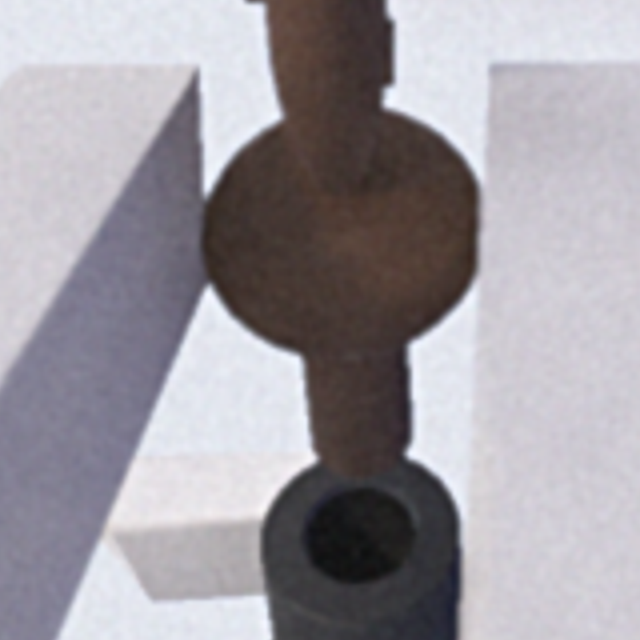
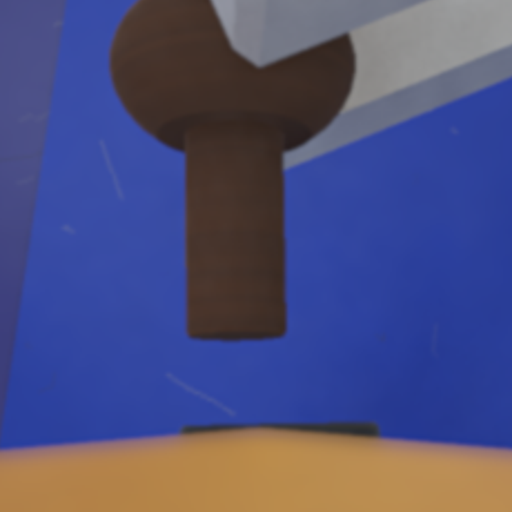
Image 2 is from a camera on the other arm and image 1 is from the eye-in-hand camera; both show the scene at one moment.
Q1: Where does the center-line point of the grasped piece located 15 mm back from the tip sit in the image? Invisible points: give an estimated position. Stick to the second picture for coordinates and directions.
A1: [234, 169]
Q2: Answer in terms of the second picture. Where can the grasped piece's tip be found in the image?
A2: [236, 336]
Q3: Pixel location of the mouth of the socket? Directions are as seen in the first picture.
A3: [360, 531]
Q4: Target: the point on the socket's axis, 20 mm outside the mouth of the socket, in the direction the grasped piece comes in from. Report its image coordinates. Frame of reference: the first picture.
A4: [346, 370]
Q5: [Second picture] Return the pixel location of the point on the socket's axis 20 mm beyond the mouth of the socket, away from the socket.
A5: [275, 197]
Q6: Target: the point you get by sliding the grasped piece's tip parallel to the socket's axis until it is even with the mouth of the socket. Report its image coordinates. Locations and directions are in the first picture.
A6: [367, 494]
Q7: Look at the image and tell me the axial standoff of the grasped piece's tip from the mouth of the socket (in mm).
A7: 8
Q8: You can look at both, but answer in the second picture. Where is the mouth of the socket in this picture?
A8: [279, 424]
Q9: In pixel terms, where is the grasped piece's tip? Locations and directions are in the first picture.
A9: [362, 436]
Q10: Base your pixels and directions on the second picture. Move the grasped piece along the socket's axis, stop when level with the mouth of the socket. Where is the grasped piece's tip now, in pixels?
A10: [237, 424]
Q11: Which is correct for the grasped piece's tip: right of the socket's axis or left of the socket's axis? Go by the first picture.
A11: Right
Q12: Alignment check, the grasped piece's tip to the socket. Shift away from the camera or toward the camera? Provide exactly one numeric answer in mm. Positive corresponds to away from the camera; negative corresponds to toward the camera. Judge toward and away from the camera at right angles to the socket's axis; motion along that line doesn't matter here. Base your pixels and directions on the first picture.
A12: -4
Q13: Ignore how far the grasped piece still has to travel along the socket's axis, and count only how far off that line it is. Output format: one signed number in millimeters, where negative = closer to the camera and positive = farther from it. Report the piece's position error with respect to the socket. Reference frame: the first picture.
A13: 4
